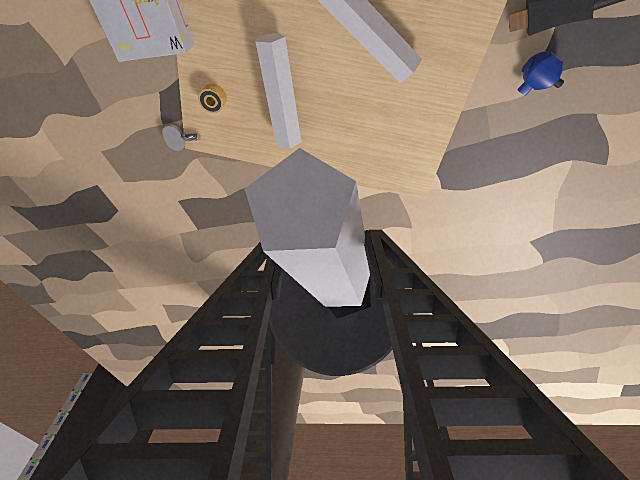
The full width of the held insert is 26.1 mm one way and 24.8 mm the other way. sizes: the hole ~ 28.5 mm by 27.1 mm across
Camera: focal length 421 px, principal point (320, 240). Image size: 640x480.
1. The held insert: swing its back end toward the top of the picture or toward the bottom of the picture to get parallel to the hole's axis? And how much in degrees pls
0 deg

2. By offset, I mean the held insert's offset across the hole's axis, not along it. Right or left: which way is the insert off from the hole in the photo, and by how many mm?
Left, 2 mm

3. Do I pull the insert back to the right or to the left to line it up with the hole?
right

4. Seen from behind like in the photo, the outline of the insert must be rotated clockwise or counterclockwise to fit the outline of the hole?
counterclockwise

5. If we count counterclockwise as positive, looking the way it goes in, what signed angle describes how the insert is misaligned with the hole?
-18°

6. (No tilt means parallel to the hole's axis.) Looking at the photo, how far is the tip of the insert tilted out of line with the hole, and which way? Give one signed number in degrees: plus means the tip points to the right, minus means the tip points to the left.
7°

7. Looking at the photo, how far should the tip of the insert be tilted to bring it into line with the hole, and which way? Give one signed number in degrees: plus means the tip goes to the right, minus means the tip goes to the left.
-7°

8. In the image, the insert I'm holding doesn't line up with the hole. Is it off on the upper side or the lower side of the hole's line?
upper

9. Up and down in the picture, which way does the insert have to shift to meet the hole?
Down

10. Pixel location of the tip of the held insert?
(342, 281)

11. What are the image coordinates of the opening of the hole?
(345, 289)

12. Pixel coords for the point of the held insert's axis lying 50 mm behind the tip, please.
(328, 256)

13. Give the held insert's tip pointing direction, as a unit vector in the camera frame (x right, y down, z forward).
[0.15, 0.27, 0.95]

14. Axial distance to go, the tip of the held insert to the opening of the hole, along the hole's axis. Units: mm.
Hard to tell from nearly end-on: probably 10 to 32 mm. A look from the side would help.

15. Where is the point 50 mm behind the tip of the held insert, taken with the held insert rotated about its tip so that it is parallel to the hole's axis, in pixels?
(347, 256)

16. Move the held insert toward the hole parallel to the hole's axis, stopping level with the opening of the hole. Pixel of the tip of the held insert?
(341, 287)
